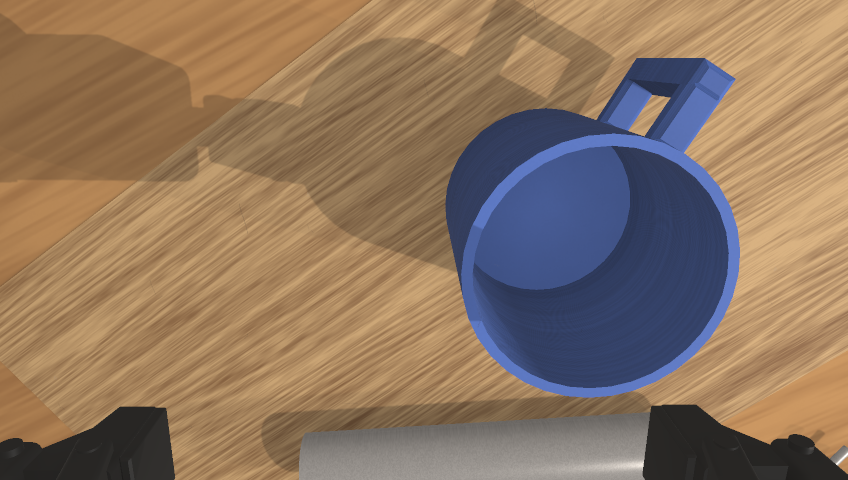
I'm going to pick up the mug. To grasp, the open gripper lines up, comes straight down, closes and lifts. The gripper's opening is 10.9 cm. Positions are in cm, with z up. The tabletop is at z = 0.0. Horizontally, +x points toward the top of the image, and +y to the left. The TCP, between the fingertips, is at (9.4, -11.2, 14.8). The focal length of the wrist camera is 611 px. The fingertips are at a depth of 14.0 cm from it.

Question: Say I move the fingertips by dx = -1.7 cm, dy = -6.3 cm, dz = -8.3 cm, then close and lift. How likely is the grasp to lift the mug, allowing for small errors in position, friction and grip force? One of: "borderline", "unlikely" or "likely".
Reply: borderline

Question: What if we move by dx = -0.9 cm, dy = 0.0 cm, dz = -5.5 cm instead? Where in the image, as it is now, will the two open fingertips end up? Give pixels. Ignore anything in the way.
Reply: (240, 362) and (579, 361)
